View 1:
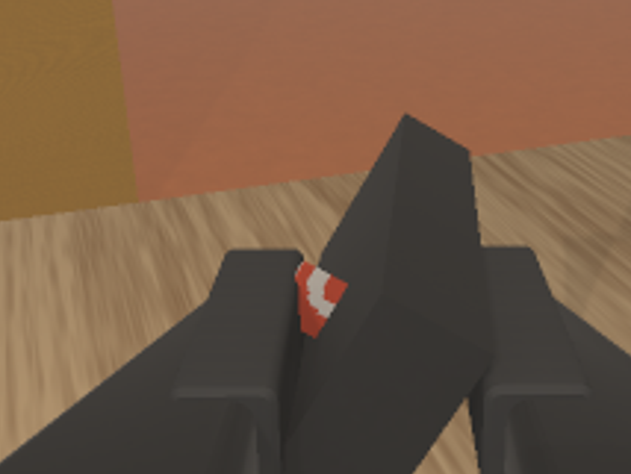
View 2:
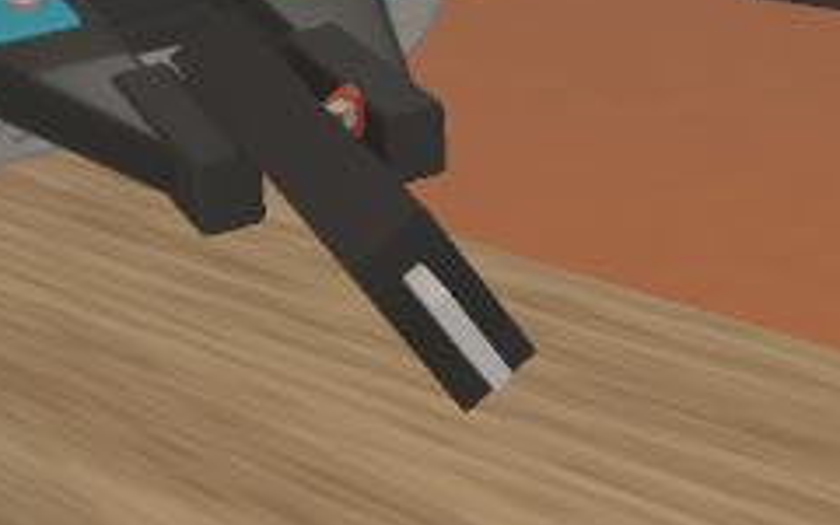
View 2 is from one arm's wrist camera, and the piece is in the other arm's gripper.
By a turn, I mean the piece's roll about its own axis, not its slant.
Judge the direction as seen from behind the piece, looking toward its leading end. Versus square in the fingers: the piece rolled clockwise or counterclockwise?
Clockwise
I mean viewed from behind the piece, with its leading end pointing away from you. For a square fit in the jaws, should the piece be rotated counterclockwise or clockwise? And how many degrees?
30.4 degrees counterclockwise
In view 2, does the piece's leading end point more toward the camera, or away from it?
Toward
